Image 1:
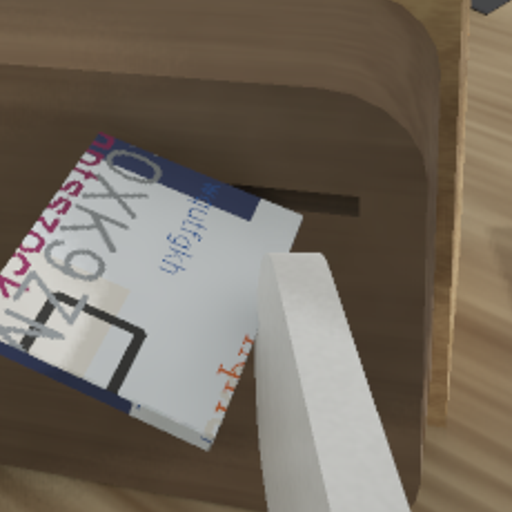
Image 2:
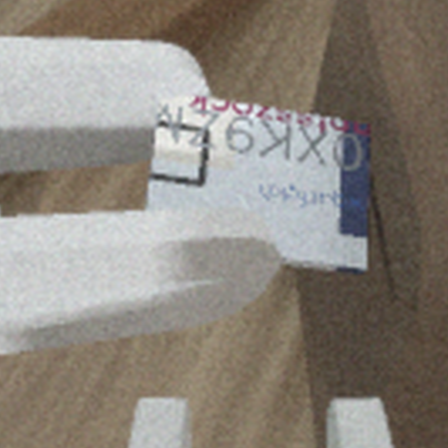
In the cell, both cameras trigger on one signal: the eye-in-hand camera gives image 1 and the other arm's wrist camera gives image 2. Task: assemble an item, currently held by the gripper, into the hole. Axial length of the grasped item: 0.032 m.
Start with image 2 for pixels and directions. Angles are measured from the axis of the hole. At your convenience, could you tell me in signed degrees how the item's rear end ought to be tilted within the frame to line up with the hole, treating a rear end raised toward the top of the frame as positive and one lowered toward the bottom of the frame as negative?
-6°
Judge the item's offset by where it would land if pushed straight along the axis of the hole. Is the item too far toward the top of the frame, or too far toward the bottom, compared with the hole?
Too far toward the top
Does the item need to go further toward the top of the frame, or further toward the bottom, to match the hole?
Further toward the bottom
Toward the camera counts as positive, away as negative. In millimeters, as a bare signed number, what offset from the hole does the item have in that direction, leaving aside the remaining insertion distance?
-0.7
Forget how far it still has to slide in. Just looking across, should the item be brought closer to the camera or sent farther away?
closer
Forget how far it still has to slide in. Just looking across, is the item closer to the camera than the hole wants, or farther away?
farther away
